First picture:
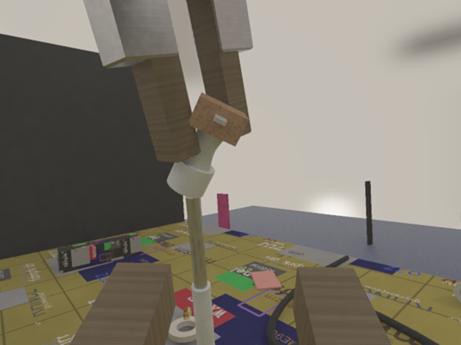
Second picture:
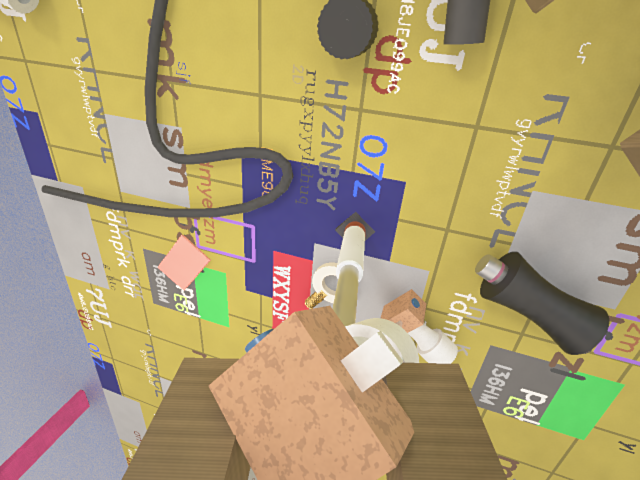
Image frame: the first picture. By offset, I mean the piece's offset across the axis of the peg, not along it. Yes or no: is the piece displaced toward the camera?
Yes

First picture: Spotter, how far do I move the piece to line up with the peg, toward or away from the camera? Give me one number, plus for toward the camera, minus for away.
-13.1 mm

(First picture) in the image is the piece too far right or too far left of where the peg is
too far left

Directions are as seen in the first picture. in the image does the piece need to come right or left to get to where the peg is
right

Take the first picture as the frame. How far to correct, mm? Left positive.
-3.6 mm

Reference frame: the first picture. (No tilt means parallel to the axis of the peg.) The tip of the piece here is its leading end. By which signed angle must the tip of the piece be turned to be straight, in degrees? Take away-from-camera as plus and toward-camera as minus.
-6°

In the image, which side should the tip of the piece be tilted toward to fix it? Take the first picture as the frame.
Right

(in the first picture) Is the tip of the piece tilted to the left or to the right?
The tip is tilted to the left.

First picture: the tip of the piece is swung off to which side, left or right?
left
